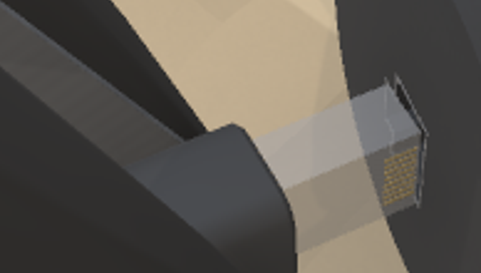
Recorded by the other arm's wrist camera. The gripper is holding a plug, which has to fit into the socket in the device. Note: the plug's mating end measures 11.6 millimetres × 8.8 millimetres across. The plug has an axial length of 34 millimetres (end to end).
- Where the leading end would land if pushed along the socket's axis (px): [408, 143]
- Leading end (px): [403, 144]
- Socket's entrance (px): [408, 143]
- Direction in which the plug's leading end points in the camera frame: [0.89, -0.40, 0.23]
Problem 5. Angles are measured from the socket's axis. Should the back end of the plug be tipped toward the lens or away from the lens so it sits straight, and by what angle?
Away from the lens, 3°
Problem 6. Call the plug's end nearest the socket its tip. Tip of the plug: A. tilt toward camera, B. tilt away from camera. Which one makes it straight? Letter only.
A
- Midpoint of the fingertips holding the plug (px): [211, 263]
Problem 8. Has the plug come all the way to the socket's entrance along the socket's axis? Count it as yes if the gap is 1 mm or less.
Yes
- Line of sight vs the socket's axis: 74 degrees
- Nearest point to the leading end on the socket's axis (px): [403, 144]
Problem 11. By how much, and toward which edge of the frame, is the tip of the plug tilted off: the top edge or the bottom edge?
5° toward the top edge
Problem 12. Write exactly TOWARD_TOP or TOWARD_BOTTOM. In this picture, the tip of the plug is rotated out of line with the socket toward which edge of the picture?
TOWARD_TOP
